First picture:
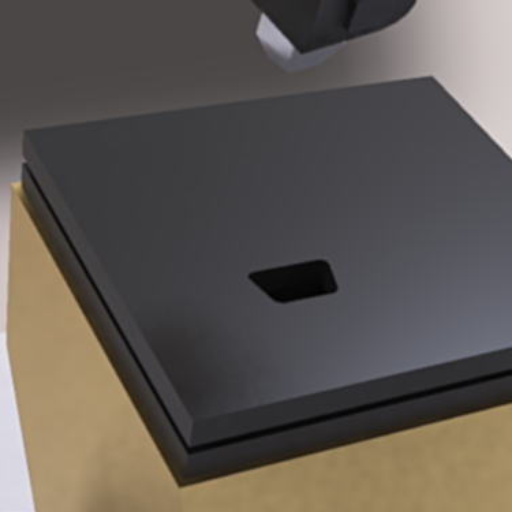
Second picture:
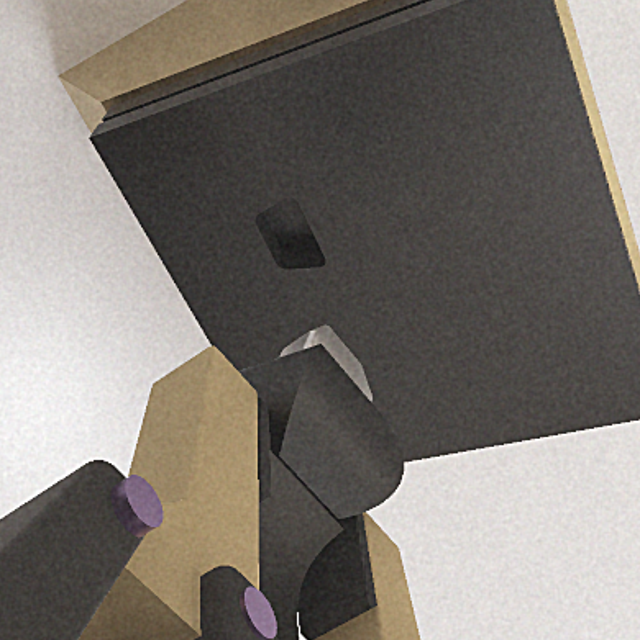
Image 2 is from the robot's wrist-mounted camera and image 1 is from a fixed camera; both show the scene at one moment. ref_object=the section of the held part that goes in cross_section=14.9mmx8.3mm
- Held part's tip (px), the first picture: (297, 58)
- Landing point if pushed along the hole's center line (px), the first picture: (265, 236)
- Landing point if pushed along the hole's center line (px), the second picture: (355, 218)
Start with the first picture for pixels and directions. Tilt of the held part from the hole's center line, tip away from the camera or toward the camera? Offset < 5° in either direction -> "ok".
Away
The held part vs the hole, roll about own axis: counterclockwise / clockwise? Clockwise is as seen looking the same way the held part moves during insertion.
Counterclockwise
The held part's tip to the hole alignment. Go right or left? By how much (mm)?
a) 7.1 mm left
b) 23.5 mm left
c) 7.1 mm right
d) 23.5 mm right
c
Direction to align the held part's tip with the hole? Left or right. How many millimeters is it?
Right, 7.1 mm
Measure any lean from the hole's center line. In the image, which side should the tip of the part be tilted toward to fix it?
Right
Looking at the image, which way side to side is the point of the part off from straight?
Left
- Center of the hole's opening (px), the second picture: (288, 237)
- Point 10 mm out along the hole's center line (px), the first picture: (306, 236)
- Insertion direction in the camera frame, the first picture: [-0.15, 0.75, 0.65]
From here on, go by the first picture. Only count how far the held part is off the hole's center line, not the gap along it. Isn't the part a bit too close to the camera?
No
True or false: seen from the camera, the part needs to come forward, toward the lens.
True
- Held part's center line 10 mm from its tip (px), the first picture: (314, 10)
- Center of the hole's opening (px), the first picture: (297, 281)
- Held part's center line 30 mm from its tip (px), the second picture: (267, 515)
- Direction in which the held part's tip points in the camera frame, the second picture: [0.33, -0.63, 0.70]
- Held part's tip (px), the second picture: (332, 350)
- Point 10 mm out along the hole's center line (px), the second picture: (280, 268)
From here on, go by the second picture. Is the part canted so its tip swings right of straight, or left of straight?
Right
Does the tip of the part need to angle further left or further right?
Further left
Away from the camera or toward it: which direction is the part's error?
Toward the camera.
